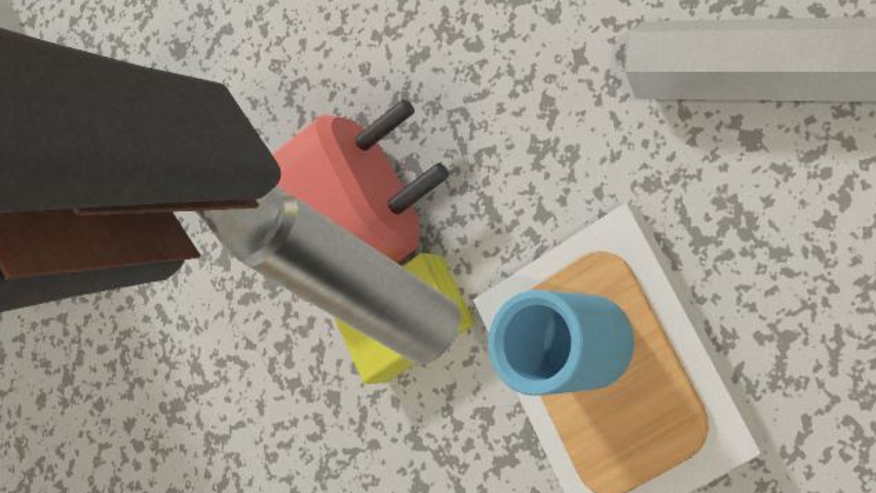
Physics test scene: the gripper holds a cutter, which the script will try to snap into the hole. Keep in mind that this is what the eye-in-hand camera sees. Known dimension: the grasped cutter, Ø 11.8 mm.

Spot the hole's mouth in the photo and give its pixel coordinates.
(533, 342)
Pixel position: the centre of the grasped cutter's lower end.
(437, 333)
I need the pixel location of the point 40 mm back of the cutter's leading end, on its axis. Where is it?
(245, 214)
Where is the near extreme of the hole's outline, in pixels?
(568, 342)
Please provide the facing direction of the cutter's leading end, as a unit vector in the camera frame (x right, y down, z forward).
[0.58, 0.50, 0.64]
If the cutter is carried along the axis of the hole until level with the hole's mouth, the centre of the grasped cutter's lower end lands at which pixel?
(545, 334)
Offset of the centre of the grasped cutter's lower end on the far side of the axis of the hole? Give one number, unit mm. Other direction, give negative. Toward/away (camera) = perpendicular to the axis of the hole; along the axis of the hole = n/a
-2.6
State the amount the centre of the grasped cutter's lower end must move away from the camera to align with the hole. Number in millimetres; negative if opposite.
+2.6
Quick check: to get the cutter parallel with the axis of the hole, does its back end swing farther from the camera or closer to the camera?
Closer
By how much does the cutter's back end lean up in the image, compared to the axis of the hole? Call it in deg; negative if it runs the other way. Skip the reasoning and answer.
+24
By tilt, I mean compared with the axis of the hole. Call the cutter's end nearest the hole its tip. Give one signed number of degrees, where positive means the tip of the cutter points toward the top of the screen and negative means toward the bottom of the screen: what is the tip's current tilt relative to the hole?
-24
